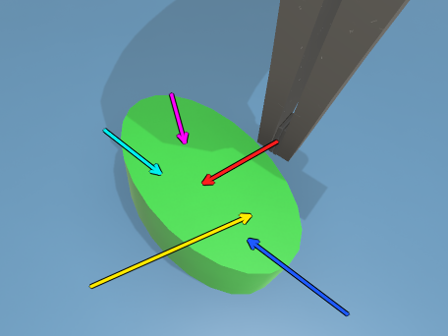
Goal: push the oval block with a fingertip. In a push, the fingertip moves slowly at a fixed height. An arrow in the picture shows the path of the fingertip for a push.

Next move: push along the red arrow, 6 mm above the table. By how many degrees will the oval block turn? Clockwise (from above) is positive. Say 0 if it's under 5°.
-18
